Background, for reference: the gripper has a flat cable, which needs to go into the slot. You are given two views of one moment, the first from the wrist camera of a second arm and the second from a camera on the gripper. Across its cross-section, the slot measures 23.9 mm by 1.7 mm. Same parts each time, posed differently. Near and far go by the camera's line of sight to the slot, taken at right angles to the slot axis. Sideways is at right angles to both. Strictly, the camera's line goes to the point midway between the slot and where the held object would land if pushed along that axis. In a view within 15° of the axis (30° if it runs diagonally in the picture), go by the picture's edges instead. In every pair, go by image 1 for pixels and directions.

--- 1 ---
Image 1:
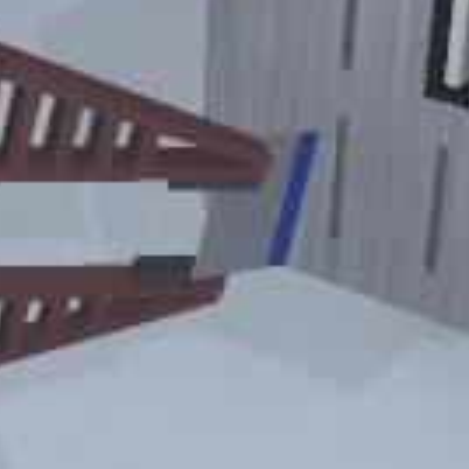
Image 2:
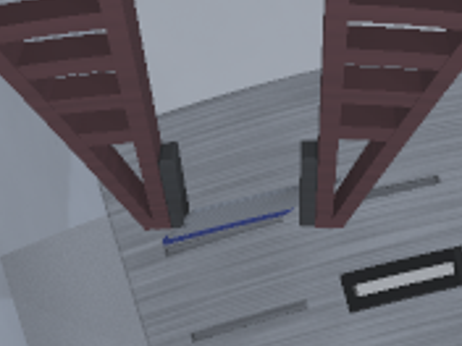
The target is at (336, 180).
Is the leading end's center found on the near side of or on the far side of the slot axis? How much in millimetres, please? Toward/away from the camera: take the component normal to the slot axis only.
Near side, 0.1 mm
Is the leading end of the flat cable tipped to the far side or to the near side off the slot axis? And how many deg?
Far side, 14.7°
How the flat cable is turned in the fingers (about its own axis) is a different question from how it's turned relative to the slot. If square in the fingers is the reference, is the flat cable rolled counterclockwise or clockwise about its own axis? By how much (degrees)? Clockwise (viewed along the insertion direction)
Counterclockwise, 16.8°
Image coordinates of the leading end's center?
(311, 197)
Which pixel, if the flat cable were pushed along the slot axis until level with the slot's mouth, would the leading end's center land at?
(336, 179)

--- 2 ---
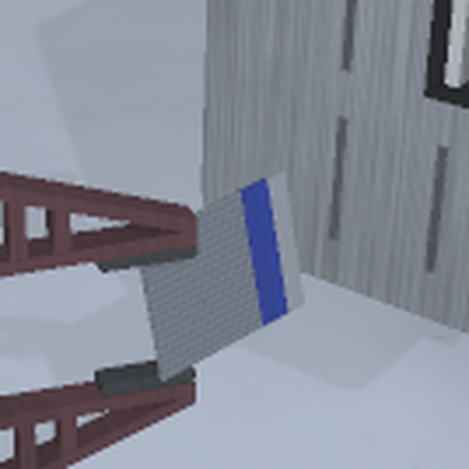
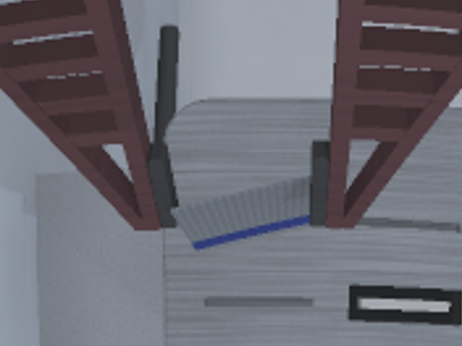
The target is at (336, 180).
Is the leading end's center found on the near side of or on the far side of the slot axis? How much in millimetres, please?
Near side, 3.9 mm
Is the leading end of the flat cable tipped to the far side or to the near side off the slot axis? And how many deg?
Near side, 6.6°
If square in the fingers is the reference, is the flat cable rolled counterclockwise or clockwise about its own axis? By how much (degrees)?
Counterclockwise, 14.1°
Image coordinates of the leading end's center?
(292, 238)
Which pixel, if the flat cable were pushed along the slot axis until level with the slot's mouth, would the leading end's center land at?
(364, 187)

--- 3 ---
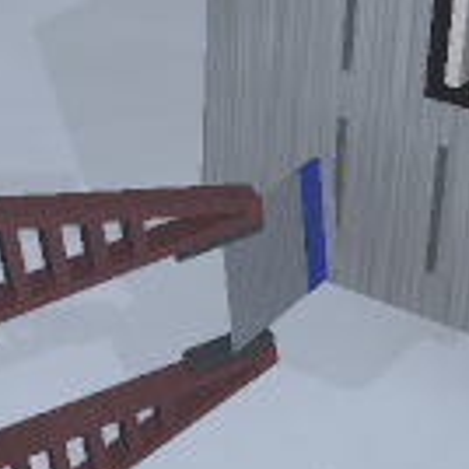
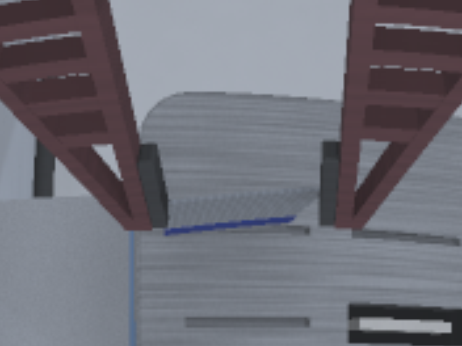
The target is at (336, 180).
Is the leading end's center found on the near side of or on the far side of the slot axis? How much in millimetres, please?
Far side, 3.2 mm
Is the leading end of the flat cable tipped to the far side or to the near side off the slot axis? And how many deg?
Near side, 1.0°
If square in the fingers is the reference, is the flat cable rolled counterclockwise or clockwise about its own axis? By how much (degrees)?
Counterclockwise, 7.3°
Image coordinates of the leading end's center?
(333, 209)
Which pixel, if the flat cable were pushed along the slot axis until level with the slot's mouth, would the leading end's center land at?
(338, 205)

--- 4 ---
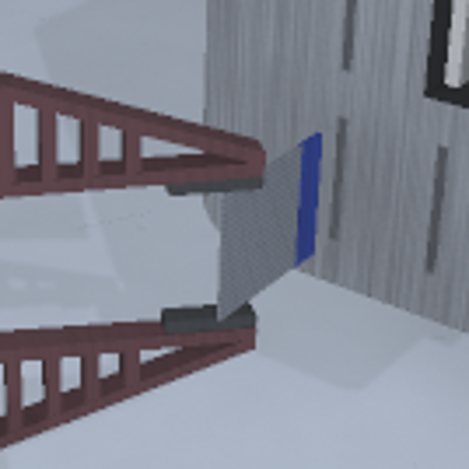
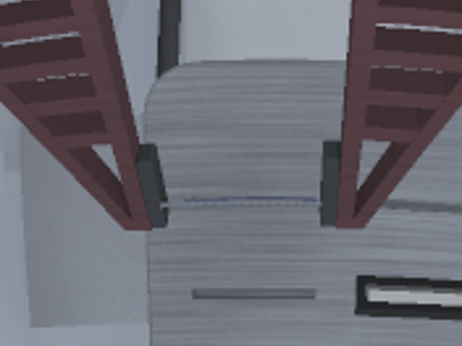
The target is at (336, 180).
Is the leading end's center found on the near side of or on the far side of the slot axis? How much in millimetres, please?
Far side, 0.1 mm
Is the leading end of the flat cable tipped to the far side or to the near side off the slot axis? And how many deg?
0.0°
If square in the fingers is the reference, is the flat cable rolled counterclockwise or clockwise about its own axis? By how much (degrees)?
0.0°
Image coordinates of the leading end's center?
(328, 185)
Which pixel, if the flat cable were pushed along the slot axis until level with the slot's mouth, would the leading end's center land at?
(335, 180)

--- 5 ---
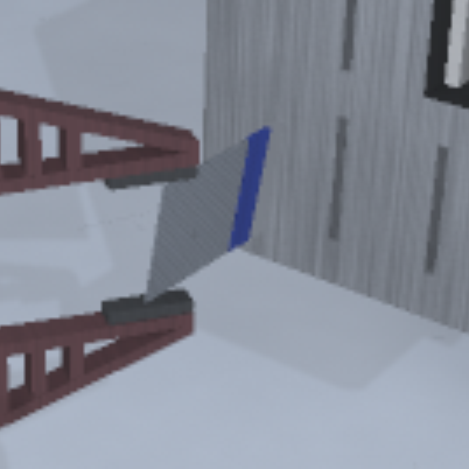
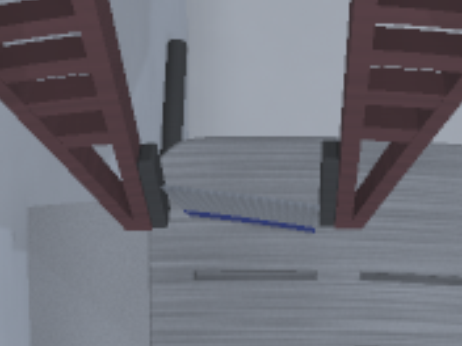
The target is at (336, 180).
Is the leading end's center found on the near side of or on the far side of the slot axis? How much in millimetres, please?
Far side, 6.9 mm
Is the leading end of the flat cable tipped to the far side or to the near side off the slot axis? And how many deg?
Near side, 1.4°
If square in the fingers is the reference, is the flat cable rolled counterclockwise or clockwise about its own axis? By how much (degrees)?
Clockwise, 8.4°
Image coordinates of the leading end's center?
(270, 176)
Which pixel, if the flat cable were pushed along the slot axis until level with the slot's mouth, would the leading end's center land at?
(287, 165)
